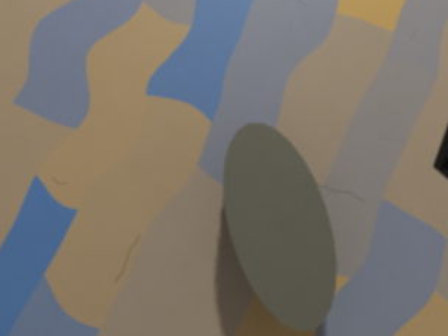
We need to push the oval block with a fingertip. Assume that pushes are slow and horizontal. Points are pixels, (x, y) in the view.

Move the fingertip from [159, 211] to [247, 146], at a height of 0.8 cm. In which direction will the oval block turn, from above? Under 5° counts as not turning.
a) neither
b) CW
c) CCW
b
